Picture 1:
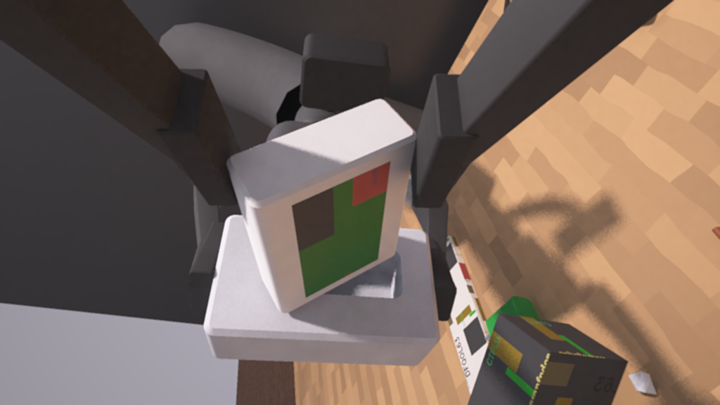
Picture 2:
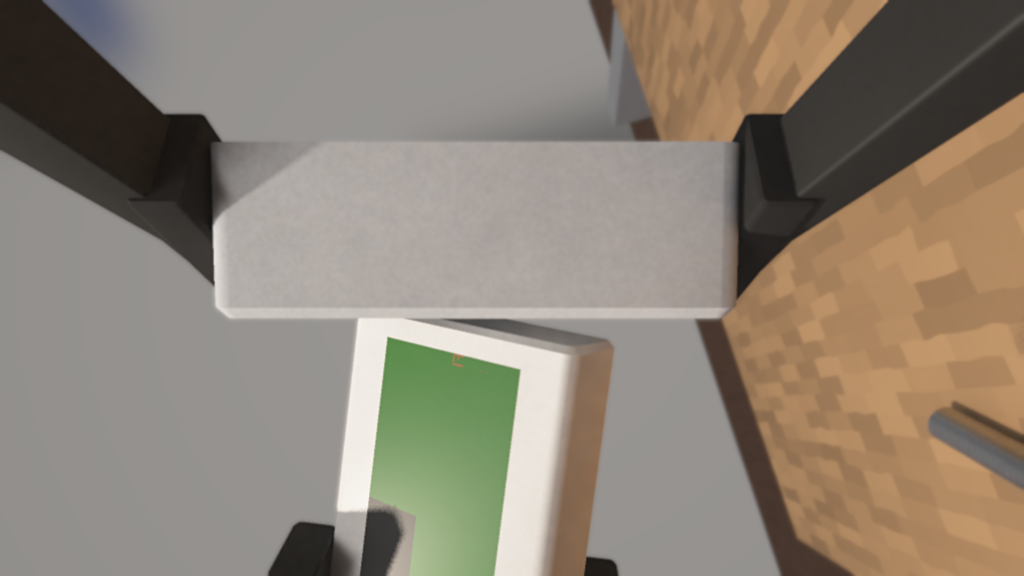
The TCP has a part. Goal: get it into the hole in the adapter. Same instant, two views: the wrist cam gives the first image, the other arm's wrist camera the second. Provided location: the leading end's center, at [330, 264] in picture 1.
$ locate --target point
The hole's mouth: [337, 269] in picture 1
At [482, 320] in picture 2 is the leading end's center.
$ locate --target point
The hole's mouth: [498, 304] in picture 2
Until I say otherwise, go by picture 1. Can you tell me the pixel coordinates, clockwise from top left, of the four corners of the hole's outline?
[273, 241], [400, 250], [403, 298], [267, 290]

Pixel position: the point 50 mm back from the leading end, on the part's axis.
[326, 174]

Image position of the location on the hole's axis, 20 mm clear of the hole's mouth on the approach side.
[344, 241]

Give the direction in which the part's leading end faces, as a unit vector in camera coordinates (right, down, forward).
[-0.03, 0.61, 0.79]

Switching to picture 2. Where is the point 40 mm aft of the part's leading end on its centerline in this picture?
[456, 533]

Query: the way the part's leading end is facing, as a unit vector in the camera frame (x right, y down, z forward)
[0.12, -0.99, -0.06]

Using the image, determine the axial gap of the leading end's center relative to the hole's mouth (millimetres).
2.9 mm

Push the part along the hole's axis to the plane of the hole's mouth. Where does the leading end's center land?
[482, 304]

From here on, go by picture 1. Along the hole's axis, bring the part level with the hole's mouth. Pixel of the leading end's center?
[329, 268]

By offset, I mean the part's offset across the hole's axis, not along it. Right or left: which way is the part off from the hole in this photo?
It's off to the left.

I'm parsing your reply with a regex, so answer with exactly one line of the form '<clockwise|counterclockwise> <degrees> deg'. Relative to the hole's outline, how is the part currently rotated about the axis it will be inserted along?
counterclockwise 31 deg

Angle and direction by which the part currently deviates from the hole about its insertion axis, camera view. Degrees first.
31° counterclockwise

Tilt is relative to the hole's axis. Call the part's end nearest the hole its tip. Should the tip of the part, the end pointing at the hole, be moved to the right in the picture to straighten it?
No

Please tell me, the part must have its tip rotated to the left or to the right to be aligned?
To the left.

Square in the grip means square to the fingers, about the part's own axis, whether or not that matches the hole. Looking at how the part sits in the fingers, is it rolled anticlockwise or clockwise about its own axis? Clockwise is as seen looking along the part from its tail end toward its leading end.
anticlockwise
